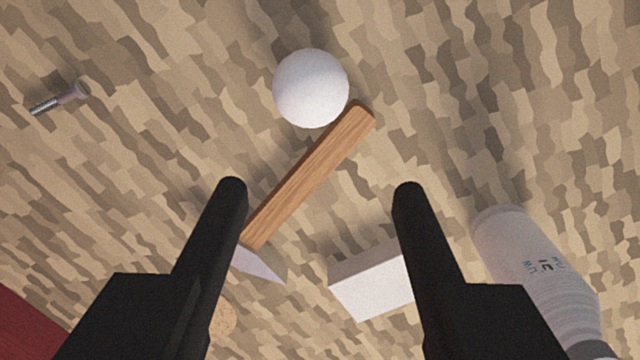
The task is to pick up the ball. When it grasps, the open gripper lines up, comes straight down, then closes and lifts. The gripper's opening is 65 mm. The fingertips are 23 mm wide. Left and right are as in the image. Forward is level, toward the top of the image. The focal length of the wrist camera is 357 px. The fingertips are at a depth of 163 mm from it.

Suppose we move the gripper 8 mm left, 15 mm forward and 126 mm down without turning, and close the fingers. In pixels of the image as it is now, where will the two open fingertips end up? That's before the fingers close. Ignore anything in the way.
[268, 88] and [355, 91]

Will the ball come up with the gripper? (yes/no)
yes
